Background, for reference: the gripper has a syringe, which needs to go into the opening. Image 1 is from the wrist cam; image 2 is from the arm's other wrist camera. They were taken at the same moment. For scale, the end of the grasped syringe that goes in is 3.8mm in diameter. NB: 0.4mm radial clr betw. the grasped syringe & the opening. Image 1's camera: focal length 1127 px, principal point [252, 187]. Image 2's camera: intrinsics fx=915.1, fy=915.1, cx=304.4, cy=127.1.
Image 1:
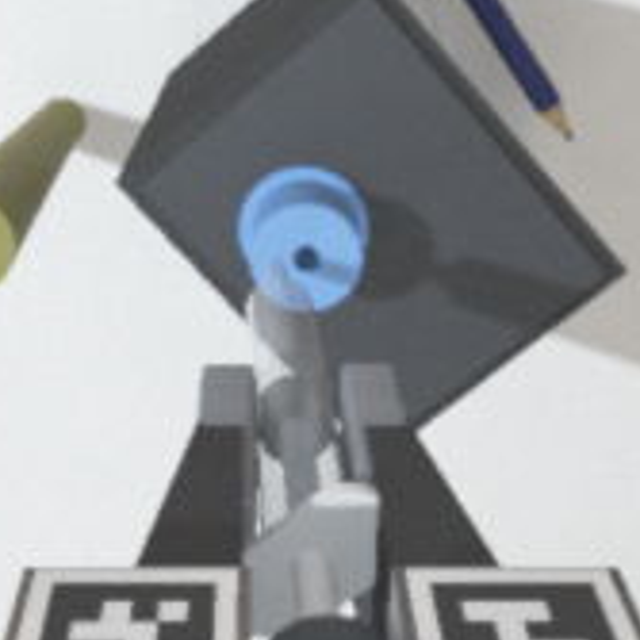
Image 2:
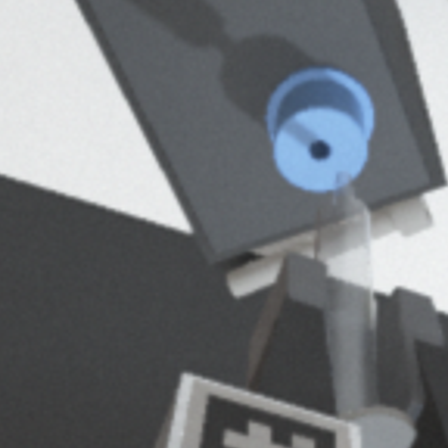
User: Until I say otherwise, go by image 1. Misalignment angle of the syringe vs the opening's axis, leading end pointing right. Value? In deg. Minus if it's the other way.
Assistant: -2

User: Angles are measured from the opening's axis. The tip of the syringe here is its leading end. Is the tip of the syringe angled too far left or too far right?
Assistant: Too far left

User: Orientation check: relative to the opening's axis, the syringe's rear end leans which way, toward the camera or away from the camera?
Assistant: away

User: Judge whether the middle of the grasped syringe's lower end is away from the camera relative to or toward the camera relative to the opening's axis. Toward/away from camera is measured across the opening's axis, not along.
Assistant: toward

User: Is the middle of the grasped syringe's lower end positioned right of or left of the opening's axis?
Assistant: left

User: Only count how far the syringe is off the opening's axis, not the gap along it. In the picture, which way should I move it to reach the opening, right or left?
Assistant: right

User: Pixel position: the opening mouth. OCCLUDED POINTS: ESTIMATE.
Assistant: [306, 259]

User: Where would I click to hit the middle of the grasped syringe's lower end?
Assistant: [274, 265]

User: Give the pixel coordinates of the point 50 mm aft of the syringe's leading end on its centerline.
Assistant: [295, 428]

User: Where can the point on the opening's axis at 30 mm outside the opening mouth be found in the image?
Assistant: [313, 333]

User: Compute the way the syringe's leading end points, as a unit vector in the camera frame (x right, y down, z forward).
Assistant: [-0.03, -0.30, 0.95]

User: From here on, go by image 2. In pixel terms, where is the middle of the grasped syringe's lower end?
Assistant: [343, 177]

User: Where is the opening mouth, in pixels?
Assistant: [320, 150]

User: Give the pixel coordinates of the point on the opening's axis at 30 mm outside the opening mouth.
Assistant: [320, 231]

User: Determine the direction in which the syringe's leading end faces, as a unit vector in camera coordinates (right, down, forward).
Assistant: [0.04, -0.38, 0.92]

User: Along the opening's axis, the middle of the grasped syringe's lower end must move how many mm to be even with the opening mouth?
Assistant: 6 mm

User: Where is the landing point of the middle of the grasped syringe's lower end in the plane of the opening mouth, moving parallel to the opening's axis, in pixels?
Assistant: [342, 163]

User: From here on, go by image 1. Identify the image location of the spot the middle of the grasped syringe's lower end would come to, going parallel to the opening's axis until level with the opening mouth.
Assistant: [274, 252]

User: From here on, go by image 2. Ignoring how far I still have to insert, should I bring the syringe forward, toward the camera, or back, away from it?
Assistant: I should bring it forward.

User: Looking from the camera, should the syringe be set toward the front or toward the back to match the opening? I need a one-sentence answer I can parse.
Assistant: It should be set toward the front.
